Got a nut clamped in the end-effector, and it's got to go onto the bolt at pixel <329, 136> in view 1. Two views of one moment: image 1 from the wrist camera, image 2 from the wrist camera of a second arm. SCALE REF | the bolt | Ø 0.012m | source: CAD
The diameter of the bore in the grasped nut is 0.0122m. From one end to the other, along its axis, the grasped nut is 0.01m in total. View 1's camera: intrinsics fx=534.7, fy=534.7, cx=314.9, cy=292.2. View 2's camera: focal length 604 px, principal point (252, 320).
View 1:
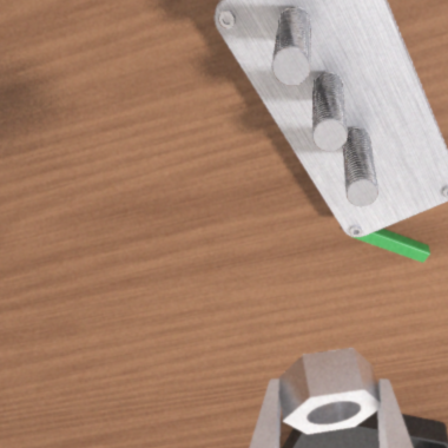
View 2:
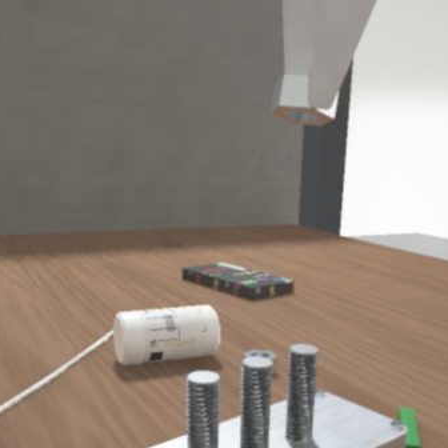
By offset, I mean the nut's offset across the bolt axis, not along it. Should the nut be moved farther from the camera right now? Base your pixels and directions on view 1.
No
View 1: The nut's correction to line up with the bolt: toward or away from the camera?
Toward
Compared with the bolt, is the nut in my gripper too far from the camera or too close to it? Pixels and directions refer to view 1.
It's too far from the camera.
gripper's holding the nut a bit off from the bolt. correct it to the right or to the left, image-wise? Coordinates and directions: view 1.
to the right
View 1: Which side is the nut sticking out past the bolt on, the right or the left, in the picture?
left
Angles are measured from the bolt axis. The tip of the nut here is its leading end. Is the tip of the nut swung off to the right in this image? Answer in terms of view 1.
No.
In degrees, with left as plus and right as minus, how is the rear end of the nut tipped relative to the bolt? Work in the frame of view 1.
-10°
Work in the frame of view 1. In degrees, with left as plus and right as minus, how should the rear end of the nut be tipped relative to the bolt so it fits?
+10°
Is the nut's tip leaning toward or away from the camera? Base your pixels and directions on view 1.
It's leaning toward the camera.
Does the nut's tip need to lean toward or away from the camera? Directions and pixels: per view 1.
It needs to lean away from the camera.
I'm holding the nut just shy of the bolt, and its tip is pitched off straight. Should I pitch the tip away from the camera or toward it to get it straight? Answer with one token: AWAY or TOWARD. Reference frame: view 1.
AWAY
